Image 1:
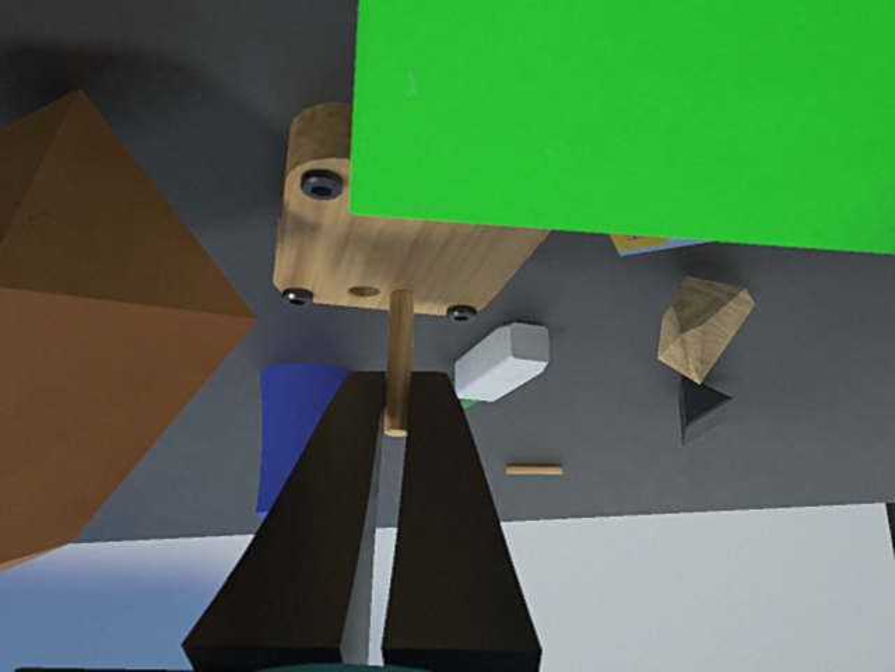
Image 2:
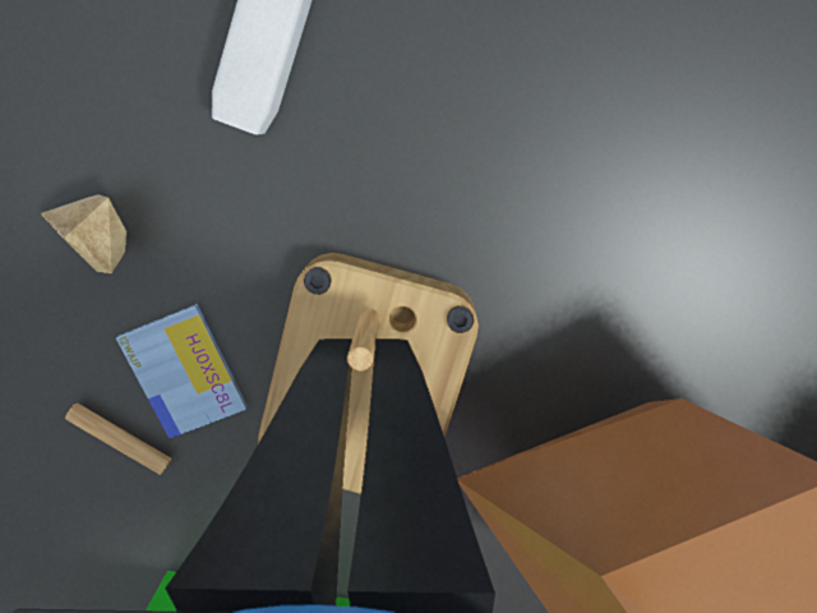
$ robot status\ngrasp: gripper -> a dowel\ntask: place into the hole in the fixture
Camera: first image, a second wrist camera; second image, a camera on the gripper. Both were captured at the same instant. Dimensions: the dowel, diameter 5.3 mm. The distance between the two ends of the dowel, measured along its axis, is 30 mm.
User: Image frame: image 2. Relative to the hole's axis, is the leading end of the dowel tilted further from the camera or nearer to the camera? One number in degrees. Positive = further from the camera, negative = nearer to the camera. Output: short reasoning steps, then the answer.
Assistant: If it were straight, the dowel would be seen about 17° from end-on
It's seen about 17° from end-on
Its back end leans 17 - 17 = 0°
Final answer: 0
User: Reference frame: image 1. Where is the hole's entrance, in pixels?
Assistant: (364, 292)
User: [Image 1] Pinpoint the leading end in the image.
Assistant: (401, 294)
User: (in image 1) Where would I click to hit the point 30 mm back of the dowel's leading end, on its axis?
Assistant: (397, 431)
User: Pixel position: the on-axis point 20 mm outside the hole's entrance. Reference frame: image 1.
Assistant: (360, 382)
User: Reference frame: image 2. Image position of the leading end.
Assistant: (370, 318)
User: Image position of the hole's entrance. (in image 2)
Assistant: (402, 319)
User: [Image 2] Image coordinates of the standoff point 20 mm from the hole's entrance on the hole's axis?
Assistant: (400, 345)
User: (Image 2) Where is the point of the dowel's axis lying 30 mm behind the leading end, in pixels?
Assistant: (360, 358)
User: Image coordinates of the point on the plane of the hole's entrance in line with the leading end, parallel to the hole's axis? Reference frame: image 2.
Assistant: (370, 318)
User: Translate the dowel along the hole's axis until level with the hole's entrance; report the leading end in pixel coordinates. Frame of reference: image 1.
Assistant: (401, 293)
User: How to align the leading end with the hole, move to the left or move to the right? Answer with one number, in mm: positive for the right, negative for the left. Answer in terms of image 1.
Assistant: -8.1
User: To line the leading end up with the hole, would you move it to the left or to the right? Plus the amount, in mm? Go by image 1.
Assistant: Left, 8.1 mm
